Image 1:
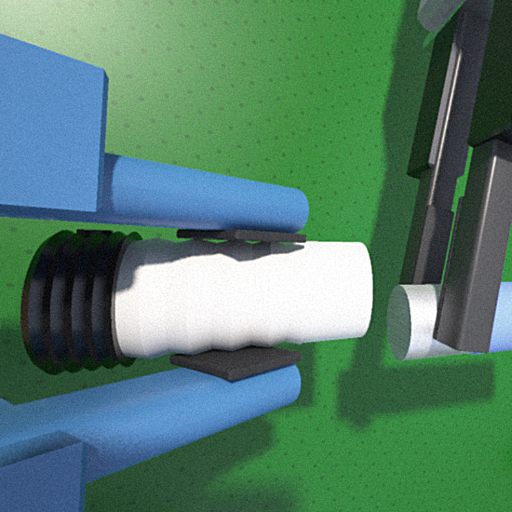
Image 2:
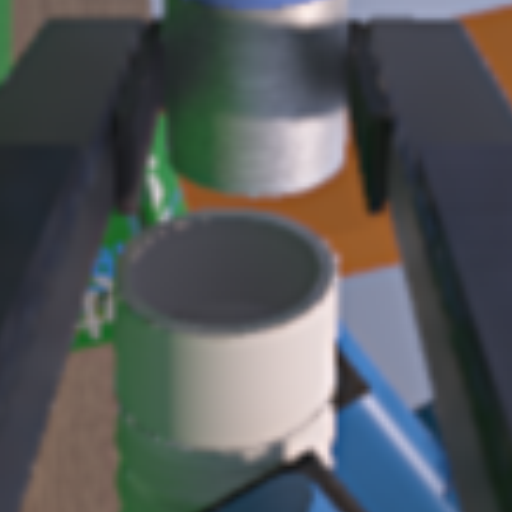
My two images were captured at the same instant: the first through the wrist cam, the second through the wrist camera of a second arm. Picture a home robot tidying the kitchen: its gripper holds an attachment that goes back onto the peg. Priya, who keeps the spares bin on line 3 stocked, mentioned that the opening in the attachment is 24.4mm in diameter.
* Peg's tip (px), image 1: (398, 322)
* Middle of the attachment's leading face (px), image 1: (360, 289)
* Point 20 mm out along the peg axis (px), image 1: (331, 326)
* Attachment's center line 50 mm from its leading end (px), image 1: (151, 297)
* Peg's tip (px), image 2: (255, 150)
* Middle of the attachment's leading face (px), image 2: (225, 267)
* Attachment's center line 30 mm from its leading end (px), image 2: (224, 453)
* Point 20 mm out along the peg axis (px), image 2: (254, 280)
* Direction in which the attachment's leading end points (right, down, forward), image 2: [0.05, -0.93, -0.38]
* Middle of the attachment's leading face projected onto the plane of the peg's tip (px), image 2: (225, 190)
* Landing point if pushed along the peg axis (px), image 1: (395, 288)

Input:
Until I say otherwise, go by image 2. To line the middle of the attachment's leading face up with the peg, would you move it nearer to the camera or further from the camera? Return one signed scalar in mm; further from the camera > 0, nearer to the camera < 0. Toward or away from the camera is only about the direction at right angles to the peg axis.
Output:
10.2

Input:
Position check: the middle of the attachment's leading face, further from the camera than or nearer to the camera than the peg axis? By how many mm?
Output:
Nearer, 10.2 mm

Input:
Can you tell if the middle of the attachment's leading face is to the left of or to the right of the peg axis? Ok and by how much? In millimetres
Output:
Left, 3.8 mm

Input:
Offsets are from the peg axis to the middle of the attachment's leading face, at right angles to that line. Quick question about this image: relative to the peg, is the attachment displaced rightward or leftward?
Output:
It's displaced leftward.

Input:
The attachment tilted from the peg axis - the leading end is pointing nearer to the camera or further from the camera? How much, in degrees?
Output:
Nearer, 1 degree

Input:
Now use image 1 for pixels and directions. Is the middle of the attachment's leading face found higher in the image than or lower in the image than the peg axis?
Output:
Higher

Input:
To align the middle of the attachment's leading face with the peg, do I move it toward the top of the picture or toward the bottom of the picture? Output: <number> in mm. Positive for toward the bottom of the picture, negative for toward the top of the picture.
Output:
10.6
